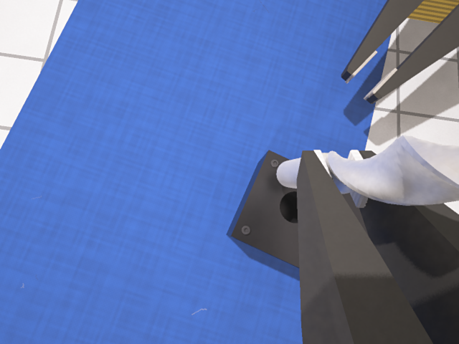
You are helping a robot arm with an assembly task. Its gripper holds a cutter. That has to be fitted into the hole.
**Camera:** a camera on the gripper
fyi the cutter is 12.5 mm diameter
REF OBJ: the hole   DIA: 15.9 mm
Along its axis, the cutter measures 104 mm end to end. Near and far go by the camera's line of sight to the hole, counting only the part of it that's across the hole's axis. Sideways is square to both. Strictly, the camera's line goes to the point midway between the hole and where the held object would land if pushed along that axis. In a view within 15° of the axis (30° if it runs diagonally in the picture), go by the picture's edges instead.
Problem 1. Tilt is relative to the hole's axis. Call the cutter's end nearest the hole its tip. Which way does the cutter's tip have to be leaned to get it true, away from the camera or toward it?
Toward

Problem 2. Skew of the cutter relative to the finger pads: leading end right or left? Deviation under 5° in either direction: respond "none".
none

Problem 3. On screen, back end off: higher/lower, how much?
Lower, 8°

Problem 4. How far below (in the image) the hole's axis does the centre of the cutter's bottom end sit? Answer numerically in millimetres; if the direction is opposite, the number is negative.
-16

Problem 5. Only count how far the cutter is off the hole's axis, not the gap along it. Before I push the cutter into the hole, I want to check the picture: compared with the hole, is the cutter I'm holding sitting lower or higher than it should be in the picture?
higher
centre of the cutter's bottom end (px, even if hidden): [289, 174]
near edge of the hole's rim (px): [281, 213]
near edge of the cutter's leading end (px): [279, 177]
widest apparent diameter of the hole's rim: 32 px
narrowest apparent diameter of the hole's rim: 30 px
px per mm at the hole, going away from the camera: 1.9
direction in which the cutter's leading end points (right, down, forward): [-0.04, 0.01, 1.00]
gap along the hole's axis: 11 mm
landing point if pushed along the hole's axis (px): [282, 177]
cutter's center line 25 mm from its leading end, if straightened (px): [308, 161]
